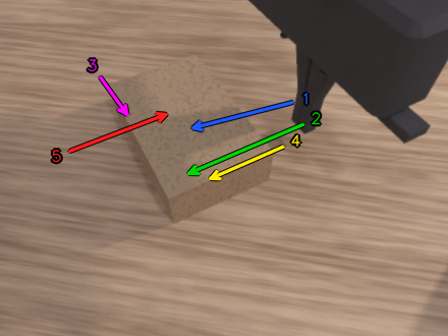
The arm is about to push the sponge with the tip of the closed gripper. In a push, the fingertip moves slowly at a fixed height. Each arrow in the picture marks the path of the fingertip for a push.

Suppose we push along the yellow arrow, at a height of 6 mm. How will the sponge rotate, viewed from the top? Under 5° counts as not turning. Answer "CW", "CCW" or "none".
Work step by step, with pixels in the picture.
The push goes from (282, 146) to (211, 178).
In the picture, it goes mostly left.
The center of mass is at (186, 131). Projected to the push's height, it's at (187, 139).
The push's line passes below the center of mass.
Pushing left, below the center of mass, turns it clockwise.
Answer: CW
